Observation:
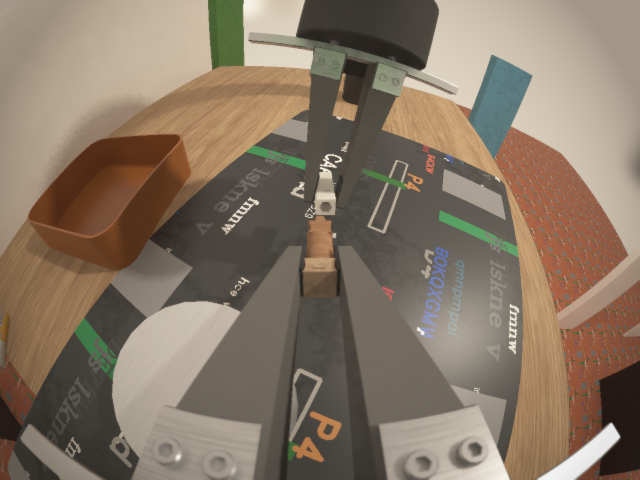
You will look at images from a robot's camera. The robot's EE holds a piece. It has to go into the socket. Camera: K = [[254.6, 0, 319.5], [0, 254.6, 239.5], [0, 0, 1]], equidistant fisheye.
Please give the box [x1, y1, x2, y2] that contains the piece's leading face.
[313, 216, 325, 226]
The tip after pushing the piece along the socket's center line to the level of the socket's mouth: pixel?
(319, 213)
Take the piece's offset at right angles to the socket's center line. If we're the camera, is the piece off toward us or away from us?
away from us
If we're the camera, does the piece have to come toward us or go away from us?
toward us
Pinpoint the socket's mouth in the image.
(325, 207)
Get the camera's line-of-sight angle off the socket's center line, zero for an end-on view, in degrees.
29
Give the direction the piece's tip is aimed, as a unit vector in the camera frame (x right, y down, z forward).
[0.00, -0.39, 0.92]
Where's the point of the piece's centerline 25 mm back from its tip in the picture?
(319, 236)
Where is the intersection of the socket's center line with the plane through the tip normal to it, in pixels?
(326, 214)
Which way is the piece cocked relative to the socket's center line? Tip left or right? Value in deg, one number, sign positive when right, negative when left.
0
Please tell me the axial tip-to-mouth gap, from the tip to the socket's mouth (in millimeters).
9.5
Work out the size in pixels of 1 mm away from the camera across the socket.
1.4
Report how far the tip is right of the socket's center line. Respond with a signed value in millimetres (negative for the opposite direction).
-4.1
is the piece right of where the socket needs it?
no
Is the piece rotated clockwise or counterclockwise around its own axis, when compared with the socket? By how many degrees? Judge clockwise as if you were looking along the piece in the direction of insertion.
1 degree counterclockwise
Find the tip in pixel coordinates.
(319, 221)
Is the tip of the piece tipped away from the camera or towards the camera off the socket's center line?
away
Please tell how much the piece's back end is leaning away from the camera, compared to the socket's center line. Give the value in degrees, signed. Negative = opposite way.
-14
